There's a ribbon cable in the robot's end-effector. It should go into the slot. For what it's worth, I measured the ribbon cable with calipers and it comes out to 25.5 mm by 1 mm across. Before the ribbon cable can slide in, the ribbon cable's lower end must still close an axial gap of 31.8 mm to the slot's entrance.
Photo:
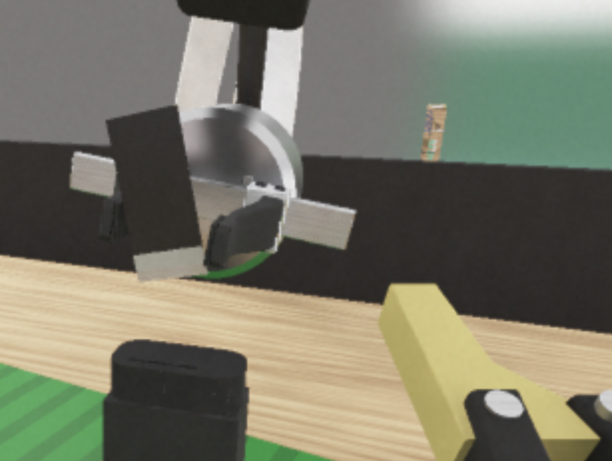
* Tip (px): (172, 277)
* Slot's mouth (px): (162, 363)
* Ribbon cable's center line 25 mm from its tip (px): (159, 208)
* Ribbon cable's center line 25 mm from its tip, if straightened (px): (174, 208)
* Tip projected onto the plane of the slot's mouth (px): (170, 360)
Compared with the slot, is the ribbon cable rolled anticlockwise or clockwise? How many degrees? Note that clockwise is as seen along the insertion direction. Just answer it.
0°
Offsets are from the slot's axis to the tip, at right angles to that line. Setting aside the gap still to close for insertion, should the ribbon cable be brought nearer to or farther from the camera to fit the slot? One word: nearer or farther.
nearer
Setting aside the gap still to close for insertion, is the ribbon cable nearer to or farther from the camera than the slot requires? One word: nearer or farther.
farther
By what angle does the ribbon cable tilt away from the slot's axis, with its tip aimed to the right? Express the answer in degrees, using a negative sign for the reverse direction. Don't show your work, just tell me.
12
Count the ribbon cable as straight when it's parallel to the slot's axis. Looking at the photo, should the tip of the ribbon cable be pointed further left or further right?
It should be pointed further left.
